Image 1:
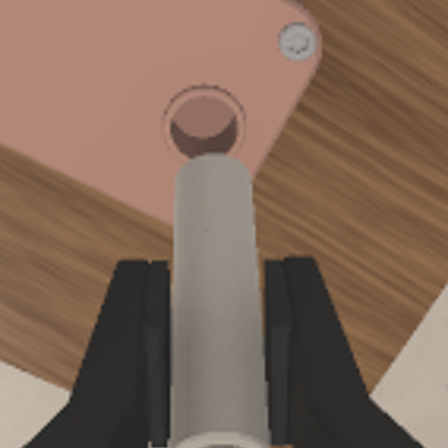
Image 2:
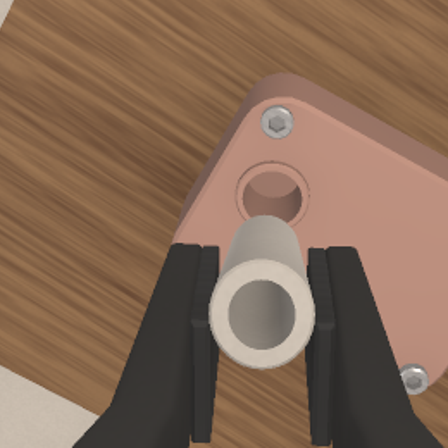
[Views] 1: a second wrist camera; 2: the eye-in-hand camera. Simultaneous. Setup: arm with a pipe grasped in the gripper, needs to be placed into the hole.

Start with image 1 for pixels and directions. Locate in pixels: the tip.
[213, 183]
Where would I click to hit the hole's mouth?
[204, 129]
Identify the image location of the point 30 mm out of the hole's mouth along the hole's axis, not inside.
[209, 197]
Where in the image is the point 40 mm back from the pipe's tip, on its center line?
[219, 421]
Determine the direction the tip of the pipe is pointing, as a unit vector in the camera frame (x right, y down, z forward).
[-0.02, -0.65, 0.76]
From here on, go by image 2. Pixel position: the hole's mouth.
[272, 199]
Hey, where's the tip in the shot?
[265, 249]
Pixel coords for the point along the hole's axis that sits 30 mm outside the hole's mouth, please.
[267, 286]
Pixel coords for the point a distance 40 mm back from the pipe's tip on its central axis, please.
[262, 303]
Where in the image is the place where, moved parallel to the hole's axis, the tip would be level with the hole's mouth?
[268, 192]
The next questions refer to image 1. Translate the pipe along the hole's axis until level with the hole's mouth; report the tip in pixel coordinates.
[208, 136]
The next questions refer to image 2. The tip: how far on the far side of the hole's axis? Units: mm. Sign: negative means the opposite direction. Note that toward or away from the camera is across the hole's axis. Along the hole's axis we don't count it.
-1.3
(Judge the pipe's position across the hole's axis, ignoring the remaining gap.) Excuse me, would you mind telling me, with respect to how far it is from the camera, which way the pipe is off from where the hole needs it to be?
Too near the camera
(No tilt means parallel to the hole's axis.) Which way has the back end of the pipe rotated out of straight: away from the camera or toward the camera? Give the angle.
Toward the camera, 21°
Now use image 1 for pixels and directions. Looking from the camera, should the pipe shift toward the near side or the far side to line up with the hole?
Near side
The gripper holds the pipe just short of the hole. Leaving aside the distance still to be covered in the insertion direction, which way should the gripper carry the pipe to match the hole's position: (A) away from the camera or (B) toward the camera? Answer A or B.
B
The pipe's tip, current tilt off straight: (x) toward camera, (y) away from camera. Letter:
x
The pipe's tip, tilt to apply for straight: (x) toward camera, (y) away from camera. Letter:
y
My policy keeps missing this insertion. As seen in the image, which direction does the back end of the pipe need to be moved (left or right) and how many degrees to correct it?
Right, 2 degrees
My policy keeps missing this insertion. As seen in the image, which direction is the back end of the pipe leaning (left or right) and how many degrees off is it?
Left, 2 degrees
